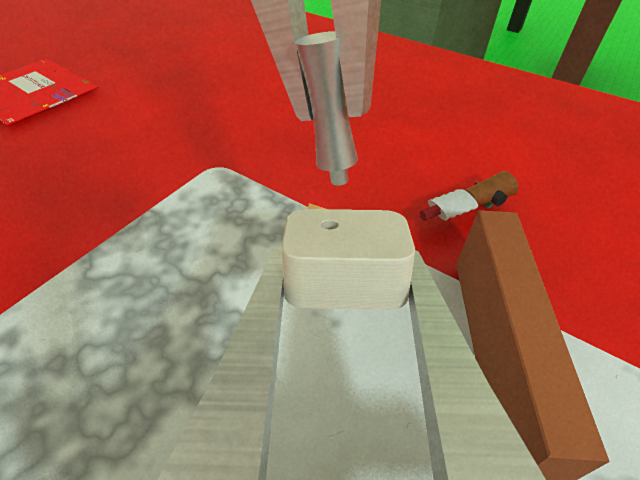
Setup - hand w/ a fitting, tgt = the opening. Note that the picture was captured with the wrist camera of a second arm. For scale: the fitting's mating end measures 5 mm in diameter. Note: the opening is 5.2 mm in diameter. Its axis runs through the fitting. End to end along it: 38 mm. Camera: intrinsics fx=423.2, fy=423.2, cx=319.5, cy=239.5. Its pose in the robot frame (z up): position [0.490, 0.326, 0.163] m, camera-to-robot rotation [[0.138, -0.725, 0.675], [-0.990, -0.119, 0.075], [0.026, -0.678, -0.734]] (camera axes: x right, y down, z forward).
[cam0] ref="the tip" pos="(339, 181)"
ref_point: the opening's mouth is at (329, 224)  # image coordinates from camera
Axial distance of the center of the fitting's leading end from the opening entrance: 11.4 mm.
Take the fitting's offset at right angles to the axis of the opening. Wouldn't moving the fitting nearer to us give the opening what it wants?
Yes
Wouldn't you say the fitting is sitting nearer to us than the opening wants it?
No
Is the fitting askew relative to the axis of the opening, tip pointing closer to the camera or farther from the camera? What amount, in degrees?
farther, 4 degrees
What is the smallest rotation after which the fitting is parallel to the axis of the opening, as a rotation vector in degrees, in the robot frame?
[8, 5, -2]
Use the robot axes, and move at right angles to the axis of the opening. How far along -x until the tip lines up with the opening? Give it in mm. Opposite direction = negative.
+4.8
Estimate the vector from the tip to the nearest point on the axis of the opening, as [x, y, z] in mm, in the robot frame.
[-4.8, 2.1, 1.1]
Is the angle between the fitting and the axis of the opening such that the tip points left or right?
right
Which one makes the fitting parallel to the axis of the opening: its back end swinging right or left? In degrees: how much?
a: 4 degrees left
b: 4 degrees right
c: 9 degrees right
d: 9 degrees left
c
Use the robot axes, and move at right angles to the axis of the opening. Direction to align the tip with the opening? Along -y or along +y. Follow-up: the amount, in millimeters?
+y, 2.1 mm
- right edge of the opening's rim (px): (338, 224)
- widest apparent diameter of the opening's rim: 18 px
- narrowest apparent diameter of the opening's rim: 9 px
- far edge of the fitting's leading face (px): (339, 177)
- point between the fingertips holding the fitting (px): (333, 117)
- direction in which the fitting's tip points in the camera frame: [0.15, 0.79, 0.59]
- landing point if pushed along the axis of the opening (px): (338, 216)
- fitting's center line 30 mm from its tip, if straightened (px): (343, 68)
